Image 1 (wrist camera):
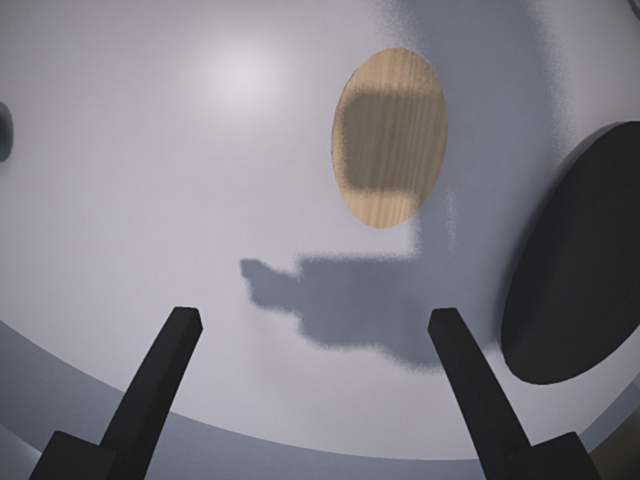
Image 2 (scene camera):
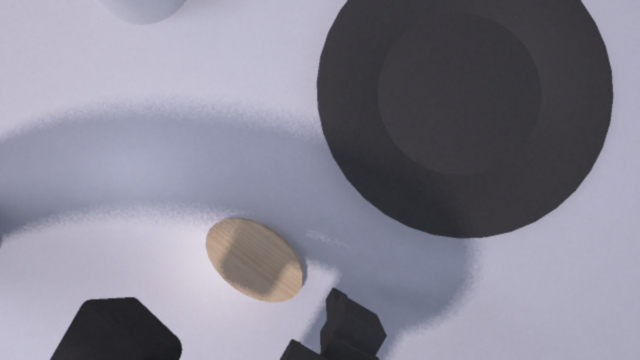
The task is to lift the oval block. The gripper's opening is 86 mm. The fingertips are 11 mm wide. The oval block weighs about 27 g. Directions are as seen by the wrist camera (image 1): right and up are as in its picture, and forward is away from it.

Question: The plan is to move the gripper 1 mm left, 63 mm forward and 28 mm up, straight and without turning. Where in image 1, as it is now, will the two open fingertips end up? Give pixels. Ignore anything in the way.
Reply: [239, 243] and [391, 244]

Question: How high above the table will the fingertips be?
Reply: -11 mm

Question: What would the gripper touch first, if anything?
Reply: The table

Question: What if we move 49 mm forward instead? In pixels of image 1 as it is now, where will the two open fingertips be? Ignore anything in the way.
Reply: [234, 297] and [398, 297]

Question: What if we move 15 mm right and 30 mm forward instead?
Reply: [256, 305] and [438, 303]

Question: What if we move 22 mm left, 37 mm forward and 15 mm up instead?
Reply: [186, 270] and [360, 272]
